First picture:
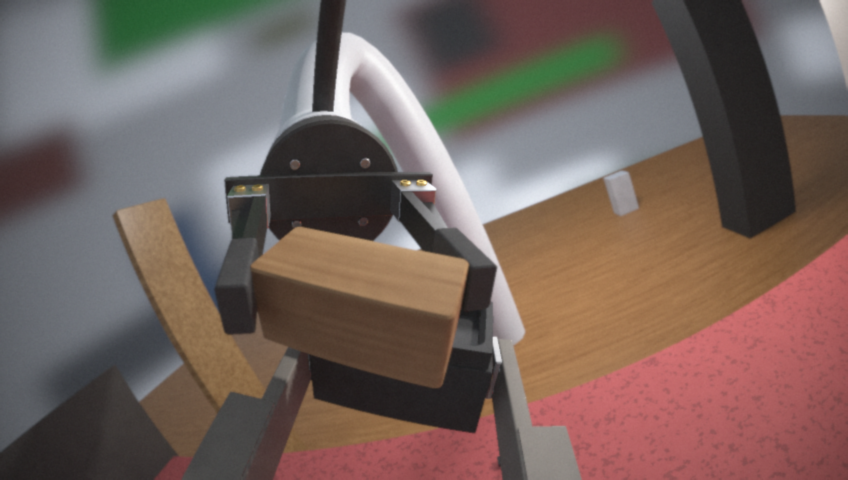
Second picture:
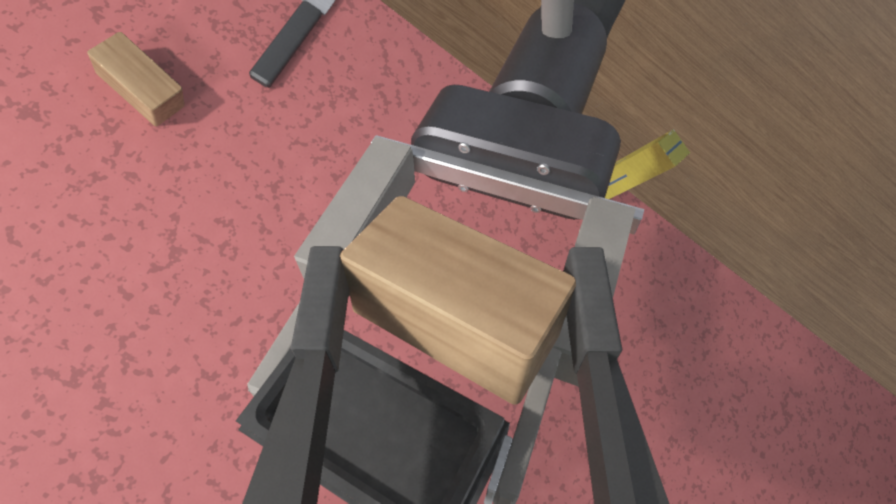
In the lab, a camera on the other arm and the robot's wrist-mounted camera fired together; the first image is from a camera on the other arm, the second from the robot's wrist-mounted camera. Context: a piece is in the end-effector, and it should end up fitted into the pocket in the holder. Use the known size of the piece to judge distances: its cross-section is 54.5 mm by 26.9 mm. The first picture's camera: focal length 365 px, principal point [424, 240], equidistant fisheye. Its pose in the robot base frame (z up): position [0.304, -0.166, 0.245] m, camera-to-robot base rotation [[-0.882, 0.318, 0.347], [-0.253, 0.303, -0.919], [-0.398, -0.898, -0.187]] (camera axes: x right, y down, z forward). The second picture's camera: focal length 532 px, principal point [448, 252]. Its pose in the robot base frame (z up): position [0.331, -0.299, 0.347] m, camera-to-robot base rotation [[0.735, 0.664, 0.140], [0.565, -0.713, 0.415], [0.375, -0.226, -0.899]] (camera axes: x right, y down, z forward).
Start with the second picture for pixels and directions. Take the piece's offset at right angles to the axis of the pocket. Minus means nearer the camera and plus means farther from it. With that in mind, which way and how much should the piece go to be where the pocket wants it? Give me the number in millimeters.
-16.5 mm
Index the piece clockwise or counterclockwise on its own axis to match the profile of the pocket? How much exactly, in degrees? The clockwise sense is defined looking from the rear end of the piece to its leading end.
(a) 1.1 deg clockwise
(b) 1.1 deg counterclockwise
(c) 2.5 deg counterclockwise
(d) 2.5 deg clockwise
c
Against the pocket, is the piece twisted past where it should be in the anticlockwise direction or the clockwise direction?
clockwise
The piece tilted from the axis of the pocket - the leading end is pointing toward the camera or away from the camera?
Toward
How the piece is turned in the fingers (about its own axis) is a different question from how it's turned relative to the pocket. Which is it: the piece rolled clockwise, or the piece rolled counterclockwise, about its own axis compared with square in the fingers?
Clockwise
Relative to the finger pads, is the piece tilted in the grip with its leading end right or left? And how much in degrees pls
Left, 1.2 deg
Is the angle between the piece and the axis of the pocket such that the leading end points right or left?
Left
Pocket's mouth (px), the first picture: [409, 311]
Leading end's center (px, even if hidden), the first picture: [360, 335]
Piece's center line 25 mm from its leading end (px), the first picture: [359, 264]
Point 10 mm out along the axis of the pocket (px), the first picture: [411, 288]
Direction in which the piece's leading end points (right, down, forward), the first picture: [-0.09, 0.88, 0.47]
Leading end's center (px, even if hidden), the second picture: [454, 321]
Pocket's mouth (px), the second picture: [368, 419]
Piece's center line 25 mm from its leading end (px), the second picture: [456, 267]
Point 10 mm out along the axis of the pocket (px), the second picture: [362, 409]
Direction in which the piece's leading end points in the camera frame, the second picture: [-0.01, 0.64, 0.77]
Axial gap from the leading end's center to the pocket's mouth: 8.9 mm
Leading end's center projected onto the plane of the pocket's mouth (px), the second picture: [455, 333]
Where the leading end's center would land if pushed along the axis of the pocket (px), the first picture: [360, 358]
